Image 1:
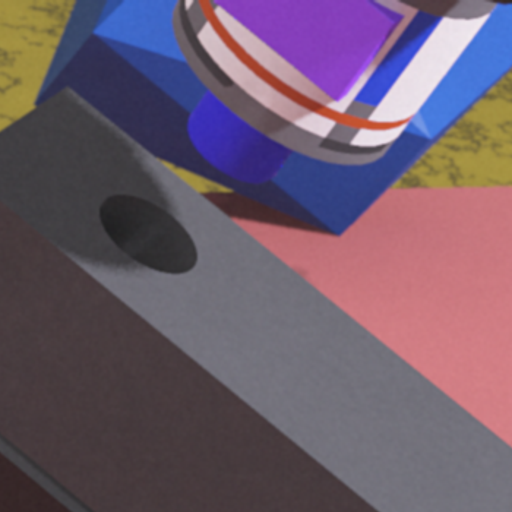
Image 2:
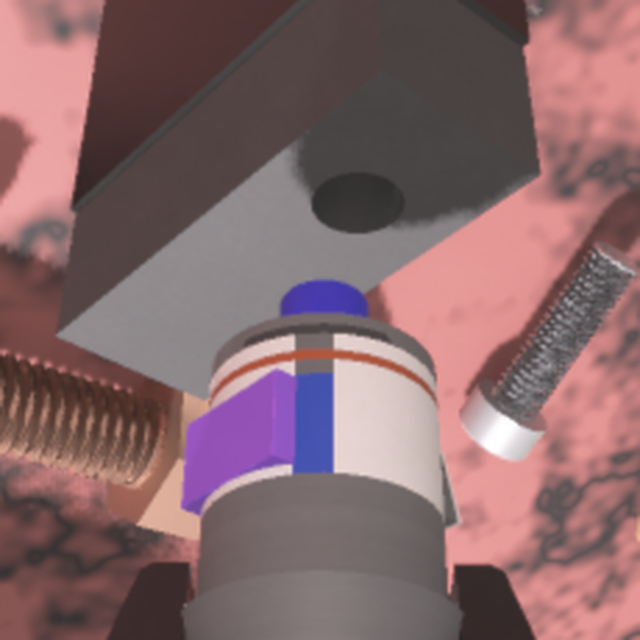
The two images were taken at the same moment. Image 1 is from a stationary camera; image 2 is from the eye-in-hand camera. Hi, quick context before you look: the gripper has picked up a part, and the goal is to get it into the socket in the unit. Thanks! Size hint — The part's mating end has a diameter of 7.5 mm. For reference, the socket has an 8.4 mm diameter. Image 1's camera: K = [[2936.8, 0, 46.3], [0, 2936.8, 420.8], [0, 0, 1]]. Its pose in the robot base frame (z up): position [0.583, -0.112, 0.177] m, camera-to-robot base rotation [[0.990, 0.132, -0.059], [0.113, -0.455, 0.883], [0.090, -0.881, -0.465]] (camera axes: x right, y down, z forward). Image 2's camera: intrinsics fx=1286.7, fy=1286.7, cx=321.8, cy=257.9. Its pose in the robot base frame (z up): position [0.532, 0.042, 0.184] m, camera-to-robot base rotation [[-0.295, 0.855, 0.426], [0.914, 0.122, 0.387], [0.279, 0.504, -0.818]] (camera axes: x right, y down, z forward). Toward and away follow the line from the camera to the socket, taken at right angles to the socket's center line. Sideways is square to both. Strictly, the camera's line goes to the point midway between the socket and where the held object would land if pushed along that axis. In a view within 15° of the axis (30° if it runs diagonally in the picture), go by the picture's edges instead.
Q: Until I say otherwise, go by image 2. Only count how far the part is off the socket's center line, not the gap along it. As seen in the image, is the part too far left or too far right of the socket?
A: Too far left
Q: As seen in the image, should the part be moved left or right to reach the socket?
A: Right
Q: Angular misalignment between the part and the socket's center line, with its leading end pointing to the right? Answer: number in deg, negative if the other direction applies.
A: 0
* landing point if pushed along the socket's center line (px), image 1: (153, 259)
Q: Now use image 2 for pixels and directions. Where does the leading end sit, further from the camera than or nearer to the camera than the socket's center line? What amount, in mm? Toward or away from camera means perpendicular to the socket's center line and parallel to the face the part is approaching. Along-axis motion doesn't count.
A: nearer, 0.3 mm
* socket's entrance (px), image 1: (148, 234)
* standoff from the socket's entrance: 11.3 mm
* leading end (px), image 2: (323, 304)
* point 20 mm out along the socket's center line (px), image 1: (286, 33)
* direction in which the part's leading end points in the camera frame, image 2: [0.01, -0.79, 0.61]
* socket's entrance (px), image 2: (357, 204)
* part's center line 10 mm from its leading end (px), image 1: (304, 45)
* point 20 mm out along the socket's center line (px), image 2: (360, 394)
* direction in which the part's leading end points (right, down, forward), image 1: [-0.48, 0.67, 0.57]
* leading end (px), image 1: (230, 148)
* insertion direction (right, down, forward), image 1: [-0.47, 0.67, 0.57]
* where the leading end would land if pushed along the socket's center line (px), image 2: (324, 202)
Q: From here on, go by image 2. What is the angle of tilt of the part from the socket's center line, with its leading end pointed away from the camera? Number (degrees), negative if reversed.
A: -1
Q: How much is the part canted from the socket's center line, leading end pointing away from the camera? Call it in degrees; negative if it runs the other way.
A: -1
